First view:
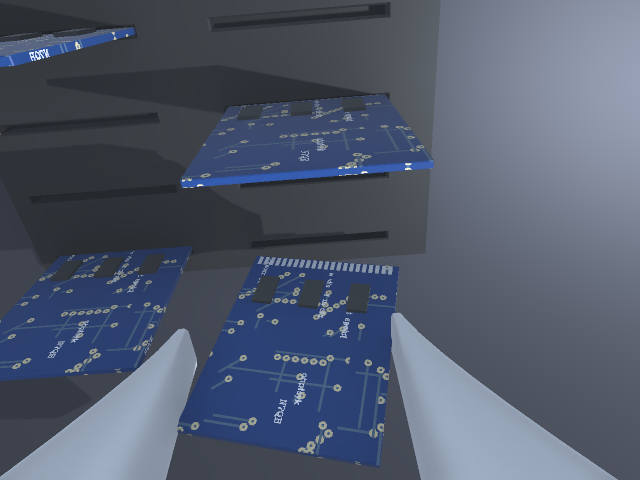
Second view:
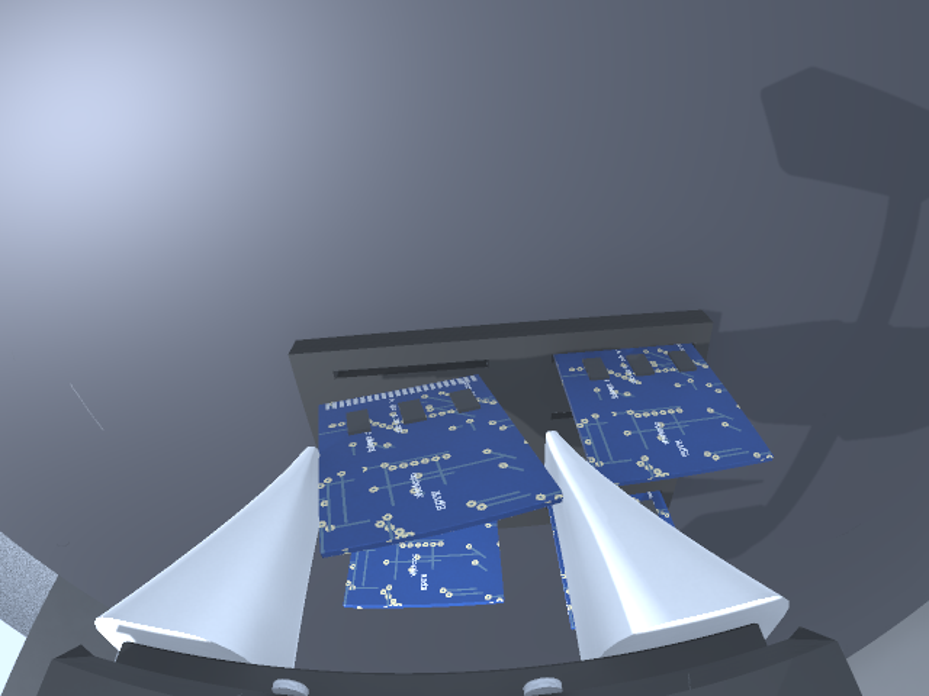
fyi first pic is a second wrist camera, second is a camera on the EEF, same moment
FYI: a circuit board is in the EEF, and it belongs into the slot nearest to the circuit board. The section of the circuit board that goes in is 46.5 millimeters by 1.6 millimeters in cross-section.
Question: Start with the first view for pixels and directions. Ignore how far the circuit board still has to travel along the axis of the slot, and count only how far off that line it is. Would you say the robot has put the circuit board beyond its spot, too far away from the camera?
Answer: Yes
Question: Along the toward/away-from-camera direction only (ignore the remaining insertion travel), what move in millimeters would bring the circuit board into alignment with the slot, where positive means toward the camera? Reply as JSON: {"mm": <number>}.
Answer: {"mm": 1.0}
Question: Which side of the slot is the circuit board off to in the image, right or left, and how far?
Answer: Right, 2.0 mm
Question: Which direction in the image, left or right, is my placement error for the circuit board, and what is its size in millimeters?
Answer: Right, 2.0 mm
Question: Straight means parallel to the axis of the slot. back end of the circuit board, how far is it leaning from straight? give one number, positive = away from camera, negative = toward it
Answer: +9°
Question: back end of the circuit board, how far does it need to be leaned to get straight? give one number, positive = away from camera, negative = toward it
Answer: -9°
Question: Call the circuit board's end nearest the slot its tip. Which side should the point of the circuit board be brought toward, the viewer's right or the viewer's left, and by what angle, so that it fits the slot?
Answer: The viewer's left, 14°
